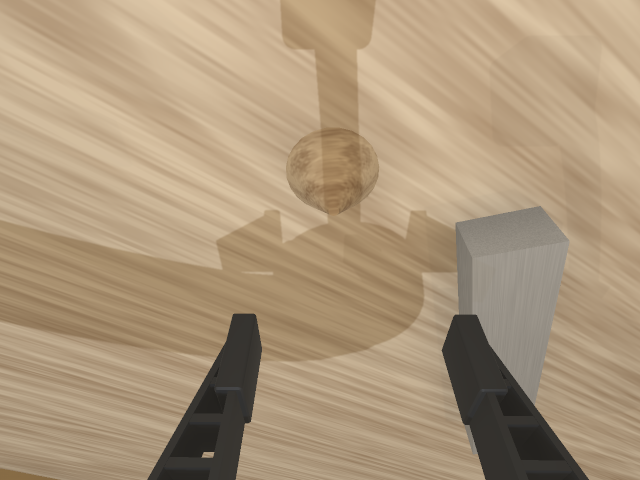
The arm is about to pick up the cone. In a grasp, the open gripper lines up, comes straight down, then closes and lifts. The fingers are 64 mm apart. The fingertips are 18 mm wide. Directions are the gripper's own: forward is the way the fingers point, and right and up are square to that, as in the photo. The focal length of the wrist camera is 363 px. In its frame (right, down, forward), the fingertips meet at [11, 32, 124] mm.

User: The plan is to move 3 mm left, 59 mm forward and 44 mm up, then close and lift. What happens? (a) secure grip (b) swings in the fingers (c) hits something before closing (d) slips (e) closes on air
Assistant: e

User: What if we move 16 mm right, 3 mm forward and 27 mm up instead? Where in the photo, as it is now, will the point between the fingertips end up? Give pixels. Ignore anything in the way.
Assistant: [410, 268]

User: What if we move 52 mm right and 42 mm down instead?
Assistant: [473, 396]

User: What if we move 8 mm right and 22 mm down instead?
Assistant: [369, 368]

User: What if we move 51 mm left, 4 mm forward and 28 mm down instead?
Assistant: [220, 365]

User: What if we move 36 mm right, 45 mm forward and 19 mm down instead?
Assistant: [420, 278]

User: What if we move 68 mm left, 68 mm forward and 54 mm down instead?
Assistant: [224, 293]

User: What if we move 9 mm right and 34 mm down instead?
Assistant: [370, 385]
